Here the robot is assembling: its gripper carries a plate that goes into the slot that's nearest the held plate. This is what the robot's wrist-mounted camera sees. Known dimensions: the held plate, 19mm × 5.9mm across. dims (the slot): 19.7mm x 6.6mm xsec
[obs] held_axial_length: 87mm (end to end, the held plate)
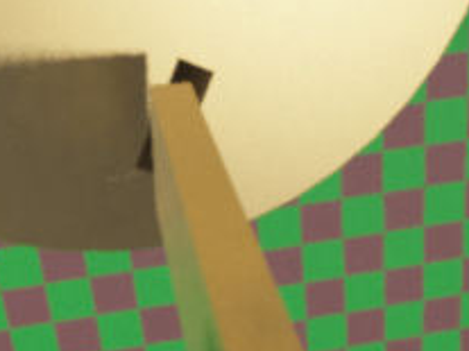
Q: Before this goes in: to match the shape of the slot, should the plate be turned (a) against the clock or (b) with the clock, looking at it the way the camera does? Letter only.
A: b

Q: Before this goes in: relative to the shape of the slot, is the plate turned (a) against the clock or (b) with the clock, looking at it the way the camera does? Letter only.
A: a

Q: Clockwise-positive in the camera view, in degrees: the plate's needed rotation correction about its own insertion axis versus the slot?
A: 24°

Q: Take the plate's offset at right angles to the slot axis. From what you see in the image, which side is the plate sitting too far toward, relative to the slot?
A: The left

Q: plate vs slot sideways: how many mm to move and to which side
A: 2 mm, right

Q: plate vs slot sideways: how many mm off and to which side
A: 2 mm, left

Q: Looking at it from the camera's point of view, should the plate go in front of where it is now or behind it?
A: behind
